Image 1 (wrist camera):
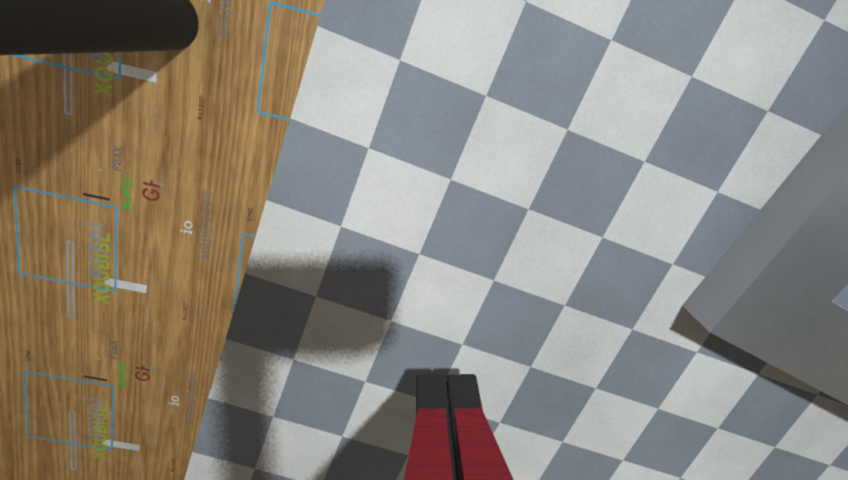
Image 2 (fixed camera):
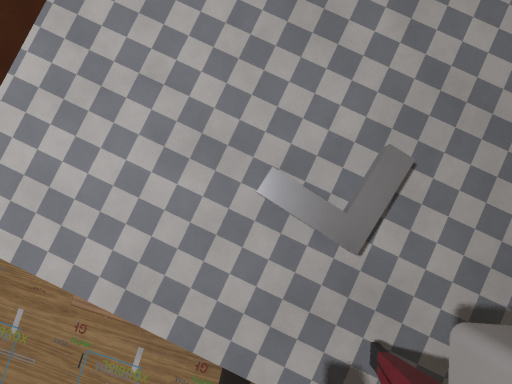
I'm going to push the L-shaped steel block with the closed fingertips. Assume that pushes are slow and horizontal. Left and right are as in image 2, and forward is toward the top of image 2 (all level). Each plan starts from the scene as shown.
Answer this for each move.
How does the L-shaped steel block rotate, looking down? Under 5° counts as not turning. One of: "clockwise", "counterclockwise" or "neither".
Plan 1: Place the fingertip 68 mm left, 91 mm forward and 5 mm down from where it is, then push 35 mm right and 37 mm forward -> clockwise
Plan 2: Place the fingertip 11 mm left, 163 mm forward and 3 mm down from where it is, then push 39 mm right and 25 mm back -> clockwise
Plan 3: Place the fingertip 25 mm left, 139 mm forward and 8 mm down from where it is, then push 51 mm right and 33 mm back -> clockwise
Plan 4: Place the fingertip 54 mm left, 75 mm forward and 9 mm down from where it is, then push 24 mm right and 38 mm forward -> neither
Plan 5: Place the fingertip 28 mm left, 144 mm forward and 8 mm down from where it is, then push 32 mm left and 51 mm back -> counterclockwise
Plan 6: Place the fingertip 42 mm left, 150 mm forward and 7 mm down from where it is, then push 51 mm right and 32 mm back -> clockwise
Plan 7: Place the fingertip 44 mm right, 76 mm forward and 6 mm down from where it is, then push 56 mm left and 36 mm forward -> neither
